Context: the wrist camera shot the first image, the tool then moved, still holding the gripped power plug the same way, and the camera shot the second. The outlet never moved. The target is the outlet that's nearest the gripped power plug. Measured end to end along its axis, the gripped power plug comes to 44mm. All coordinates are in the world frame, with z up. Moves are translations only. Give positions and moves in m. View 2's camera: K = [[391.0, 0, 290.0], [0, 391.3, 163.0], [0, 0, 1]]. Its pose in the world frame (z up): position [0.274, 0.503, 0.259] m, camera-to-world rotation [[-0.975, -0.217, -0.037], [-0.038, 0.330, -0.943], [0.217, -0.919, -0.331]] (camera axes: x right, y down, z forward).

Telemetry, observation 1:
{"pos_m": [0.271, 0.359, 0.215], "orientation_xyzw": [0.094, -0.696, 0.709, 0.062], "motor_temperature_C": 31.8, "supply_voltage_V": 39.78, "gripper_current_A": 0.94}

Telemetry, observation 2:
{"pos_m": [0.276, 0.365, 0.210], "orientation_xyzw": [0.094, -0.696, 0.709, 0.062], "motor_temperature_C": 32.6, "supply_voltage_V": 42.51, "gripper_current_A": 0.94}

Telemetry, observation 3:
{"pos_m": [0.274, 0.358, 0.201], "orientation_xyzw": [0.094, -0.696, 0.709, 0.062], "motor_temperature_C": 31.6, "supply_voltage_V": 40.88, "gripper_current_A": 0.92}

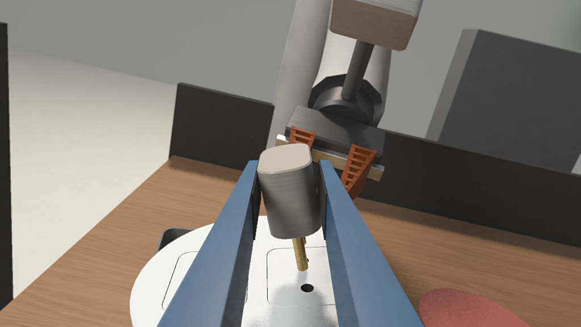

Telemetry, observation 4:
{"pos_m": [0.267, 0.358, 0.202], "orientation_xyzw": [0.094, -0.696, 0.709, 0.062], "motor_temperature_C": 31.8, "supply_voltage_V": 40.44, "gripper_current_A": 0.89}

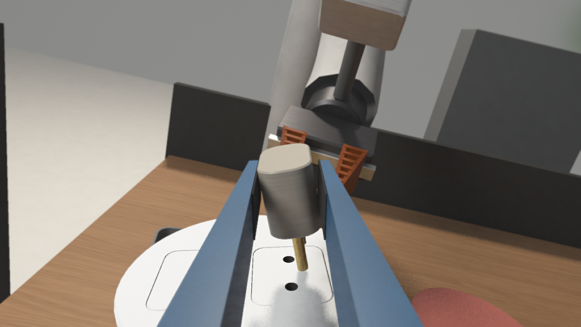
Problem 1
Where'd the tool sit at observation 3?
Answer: [0.274, 0.358, 0.201]
